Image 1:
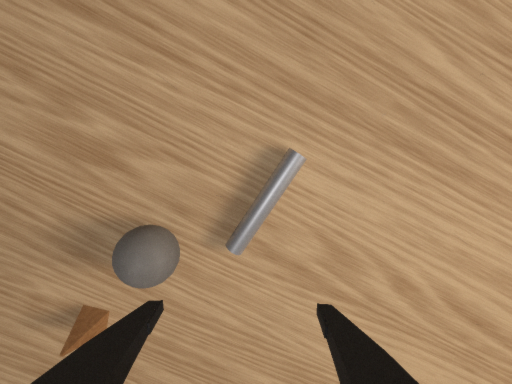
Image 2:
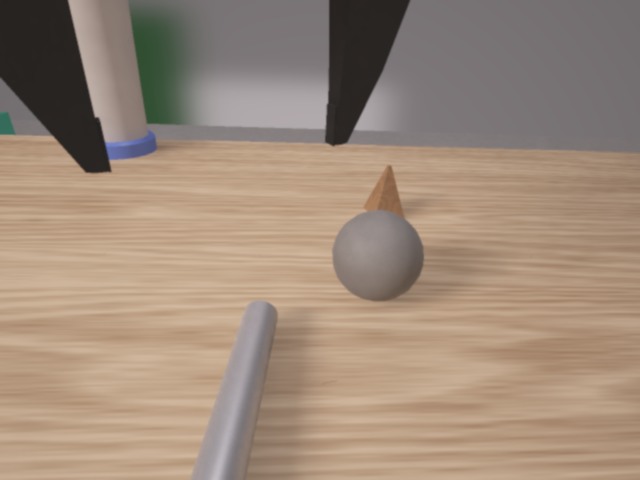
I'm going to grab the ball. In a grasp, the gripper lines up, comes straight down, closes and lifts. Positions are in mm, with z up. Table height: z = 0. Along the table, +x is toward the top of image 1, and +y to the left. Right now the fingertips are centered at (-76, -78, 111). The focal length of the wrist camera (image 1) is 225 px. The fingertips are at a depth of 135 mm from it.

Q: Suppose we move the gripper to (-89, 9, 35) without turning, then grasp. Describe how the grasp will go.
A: It's held firmly, and lifts cleanly.

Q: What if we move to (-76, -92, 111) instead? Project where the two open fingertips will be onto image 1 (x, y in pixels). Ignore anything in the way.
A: (185, 304) and (338, 308)

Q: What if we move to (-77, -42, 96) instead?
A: (118, 289) and (255, 291)

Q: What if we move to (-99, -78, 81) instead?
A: (183, 301) and (304, 304)

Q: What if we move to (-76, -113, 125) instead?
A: (217, 323) and (387, 326)

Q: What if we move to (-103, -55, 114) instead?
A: (127, 345) and (276, 348)

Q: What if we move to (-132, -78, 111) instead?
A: (171, 377) and (311, 380)

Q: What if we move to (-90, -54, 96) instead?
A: (139, 305) and (274, 308)
